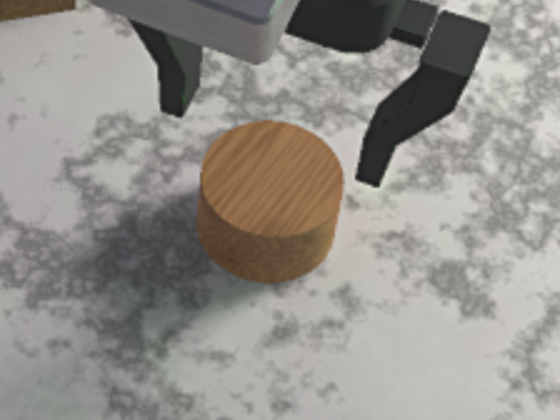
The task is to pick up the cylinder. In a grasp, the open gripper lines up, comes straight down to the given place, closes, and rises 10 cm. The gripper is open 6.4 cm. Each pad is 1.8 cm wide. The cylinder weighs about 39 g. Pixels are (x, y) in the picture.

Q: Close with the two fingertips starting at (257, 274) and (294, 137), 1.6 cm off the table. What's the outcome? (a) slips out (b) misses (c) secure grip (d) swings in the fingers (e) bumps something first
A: c
